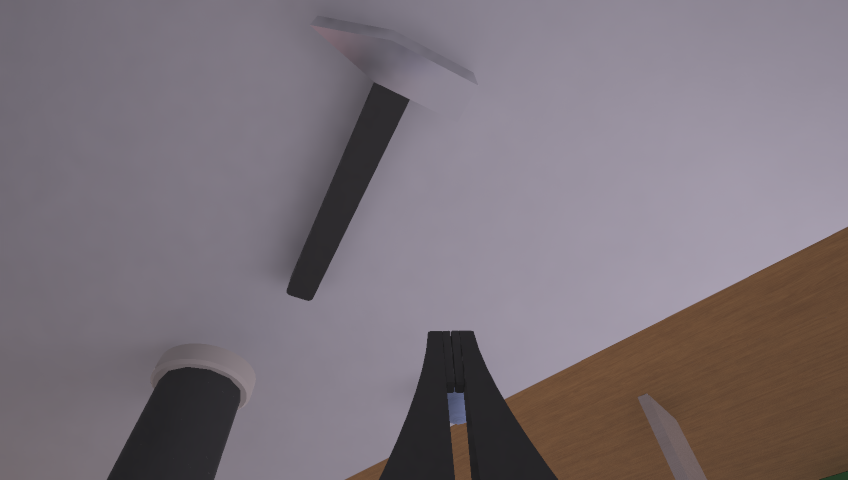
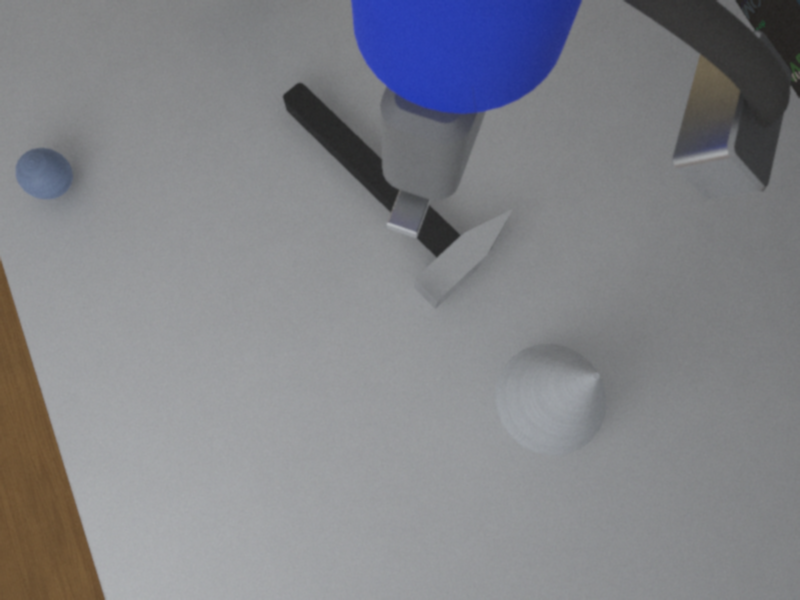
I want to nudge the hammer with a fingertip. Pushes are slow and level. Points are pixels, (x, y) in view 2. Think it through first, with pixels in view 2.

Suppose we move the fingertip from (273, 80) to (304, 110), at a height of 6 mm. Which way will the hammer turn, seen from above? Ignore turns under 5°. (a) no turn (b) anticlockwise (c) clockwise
Center of mass: (449, 250)
Looking along the push, its line passes 2 mm left of the center of mass.
That leaves almost no lever to turn it.
Answer: a
